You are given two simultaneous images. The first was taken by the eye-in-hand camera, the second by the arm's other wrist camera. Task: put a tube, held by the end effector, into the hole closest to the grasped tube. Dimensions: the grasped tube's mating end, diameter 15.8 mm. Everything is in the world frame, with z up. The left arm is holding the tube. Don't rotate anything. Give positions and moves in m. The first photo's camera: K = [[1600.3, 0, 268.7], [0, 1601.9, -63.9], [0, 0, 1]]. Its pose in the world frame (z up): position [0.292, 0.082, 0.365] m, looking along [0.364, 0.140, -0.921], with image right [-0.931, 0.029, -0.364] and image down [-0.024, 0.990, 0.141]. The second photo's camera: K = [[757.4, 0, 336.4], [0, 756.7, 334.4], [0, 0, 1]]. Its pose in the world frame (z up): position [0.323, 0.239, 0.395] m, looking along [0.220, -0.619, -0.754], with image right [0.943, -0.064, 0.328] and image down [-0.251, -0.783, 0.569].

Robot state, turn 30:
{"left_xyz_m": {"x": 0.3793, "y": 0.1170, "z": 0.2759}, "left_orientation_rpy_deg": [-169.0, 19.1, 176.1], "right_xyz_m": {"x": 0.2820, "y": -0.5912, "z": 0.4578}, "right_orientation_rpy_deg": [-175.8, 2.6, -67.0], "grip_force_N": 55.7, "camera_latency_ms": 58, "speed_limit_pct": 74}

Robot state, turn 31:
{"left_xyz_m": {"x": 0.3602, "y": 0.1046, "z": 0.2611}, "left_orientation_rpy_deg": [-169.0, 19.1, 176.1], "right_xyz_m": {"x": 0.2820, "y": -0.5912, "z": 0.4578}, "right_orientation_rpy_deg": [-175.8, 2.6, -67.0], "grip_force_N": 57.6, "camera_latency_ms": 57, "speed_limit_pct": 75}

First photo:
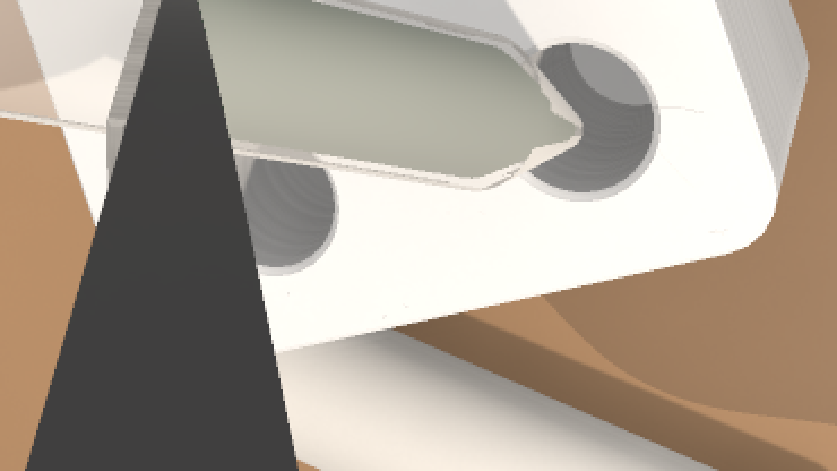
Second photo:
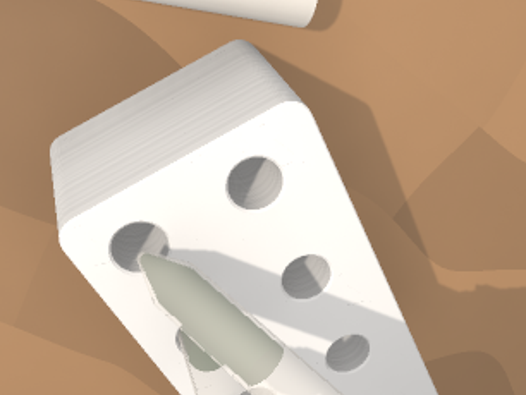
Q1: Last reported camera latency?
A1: 57 ms

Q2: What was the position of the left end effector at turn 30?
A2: {"x": 0.3793, "y": 0.1170, "z": 0.2759}

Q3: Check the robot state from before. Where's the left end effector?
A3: {"x": 0.3602, "y": 0.1046, "z": 0.2611}

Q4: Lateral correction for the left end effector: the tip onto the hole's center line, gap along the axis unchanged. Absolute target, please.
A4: {"x": 0.3602, "y": 0.1046, "z": 0.2611}
